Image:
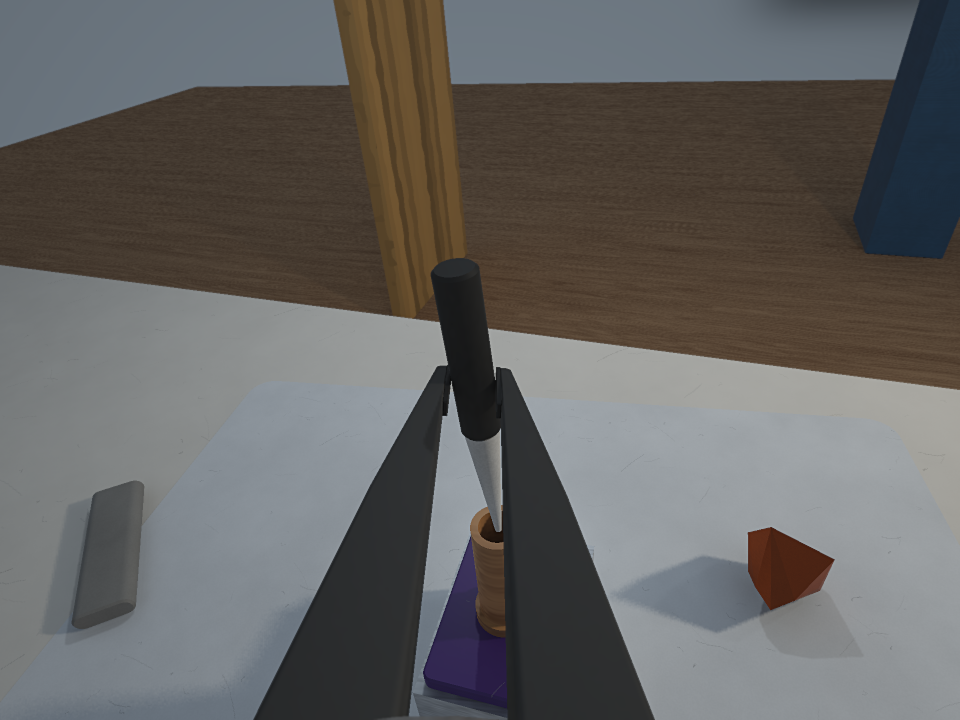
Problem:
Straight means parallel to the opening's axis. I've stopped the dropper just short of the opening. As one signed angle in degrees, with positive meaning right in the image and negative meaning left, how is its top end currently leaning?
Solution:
-3°
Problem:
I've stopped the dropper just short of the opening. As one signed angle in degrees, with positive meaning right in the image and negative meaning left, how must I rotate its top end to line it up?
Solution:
3°
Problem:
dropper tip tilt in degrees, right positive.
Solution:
3
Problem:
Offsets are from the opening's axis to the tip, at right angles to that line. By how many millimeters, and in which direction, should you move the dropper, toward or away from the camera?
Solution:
6.0 mm away from the camera
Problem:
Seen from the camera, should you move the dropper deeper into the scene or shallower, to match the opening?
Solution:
Deeper
